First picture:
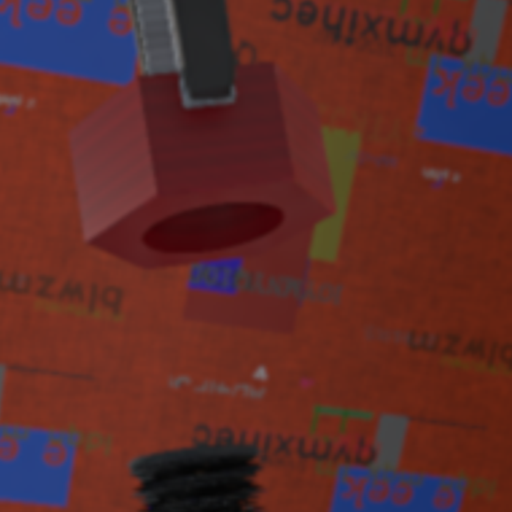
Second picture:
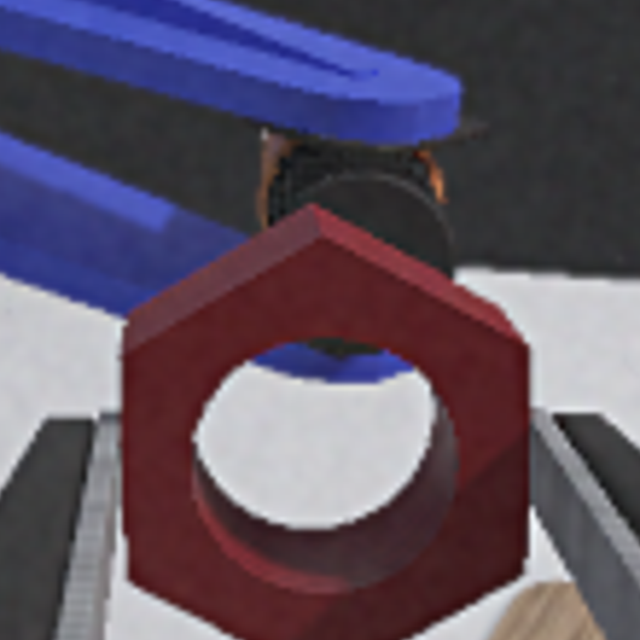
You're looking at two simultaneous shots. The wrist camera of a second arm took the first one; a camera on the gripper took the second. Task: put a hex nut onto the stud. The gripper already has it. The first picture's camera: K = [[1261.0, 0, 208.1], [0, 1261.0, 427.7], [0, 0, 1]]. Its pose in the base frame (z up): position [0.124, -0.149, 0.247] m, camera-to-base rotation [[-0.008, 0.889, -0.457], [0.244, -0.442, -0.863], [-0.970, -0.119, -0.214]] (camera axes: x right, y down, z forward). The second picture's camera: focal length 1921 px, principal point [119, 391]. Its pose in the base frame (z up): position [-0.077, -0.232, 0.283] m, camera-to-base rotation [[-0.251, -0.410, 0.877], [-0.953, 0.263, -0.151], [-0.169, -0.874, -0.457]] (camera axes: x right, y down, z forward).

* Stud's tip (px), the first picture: [194, 453]
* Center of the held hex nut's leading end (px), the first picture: [213, 229]
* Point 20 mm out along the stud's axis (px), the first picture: [173, 285]
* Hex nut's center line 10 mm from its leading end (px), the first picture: [199, 147]
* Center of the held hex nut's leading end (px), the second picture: [312, 412]
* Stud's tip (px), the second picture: [361, 266]
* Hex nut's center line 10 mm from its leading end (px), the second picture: [321, 452]
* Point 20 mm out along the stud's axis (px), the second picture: [372, 326]
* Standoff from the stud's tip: 25.1 mm
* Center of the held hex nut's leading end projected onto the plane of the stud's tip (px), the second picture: [308, 325]
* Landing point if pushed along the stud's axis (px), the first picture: [240, 443]
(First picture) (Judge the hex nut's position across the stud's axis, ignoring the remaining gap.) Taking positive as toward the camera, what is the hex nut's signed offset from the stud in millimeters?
+3.7 mm
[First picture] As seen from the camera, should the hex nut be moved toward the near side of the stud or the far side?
far
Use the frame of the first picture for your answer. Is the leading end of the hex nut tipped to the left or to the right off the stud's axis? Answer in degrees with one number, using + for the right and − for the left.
2.3
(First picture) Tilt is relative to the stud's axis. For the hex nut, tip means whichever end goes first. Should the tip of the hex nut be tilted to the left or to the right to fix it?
The tip should be tilted to the left.
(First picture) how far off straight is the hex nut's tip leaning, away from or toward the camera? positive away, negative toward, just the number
-2.3°
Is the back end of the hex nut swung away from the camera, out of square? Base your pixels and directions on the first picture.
Yes
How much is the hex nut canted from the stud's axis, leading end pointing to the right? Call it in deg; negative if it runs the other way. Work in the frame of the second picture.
-2.5
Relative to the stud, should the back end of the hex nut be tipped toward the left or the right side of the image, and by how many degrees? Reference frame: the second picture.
Toward the left side, 2.5 degrees
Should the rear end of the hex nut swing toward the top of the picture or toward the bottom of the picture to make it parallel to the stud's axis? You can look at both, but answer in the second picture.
Down
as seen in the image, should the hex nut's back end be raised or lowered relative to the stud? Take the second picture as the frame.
it should be lowered.
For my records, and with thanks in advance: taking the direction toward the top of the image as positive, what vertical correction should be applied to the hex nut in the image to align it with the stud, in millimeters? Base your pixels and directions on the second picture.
+5.0 mm
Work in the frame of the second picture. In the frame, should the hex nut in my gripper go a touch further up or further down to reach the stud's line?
up
